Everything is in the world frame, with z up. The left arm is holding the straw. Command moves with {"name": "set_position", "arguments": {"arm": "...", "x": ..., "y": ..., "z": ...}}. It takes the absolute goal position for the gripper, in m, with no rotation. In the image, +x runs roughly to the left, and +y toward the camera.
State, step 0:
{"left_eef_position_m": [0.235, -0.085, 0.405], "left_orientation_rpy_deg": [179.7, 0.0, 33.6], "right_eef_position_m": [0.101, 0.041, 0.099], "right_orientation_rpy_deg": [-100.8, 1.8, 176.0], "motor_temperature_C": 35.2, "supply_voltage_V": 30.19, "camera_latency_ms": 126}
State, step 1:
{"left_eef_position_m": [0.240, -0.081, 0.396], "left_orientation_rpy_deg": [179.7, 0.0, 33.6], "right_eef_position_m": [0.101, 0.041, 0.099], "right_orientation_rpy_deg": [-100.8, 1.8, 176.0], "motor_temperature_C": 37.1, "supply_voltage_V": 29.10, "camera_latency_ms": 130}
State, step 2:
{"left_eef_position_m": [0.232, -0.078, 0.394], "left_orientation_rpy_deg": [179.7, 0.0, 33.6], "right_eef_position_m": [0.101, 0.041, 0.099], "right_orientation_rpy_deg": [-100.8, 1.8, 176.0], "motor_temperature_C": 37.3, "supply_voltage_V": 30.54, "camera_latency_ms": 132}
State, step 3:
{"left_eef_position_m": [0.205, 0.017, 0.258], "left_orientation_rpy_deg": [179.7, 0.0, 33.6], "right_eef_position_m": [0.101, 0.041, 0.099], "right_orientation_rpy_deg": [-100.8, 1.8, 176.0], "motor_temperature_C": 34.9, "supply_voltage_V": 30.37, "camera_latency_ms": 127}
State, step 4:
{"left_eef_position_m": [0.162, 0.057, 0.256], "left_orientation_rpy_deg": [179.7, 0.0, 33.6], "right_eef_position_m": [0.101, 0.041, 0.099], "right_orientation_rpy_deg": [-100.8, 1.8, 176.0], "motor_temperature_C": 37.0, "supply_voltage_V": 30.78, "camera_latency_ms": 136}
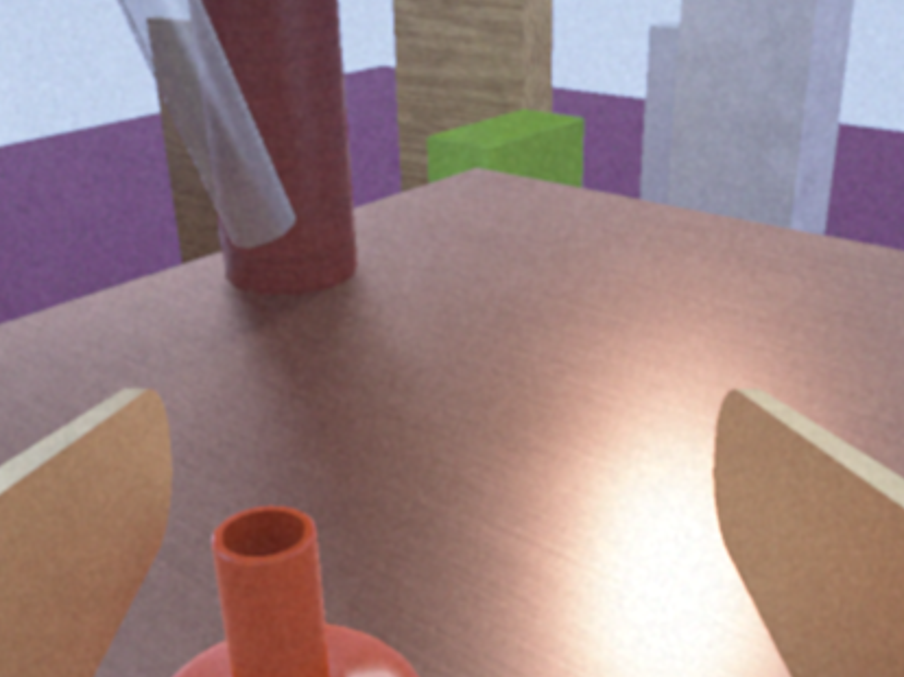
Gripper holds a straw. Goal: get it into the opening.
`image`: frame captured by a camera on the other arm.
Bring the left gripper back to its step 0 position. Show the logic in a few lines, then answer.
Now at [0.162, 0.057, 0.256]
Move by [0.073, -0.142, 0.149]
x: 0.162 + 0.073 = 0.235
y: 0.057 - 0.142 = -0.085
z: 0.256 + 0.149 = 0.405
Answer: {"name": "set_position", "arguments": {"arm": "left", "x": 0.235, "y": -0.085, "z": 0.405}}
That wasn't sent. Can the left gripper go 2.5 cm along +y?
{"name": "set_position", "arguments": {"arm": "left", "x": 0.162, "y": 0.082, "z": 0.256}}
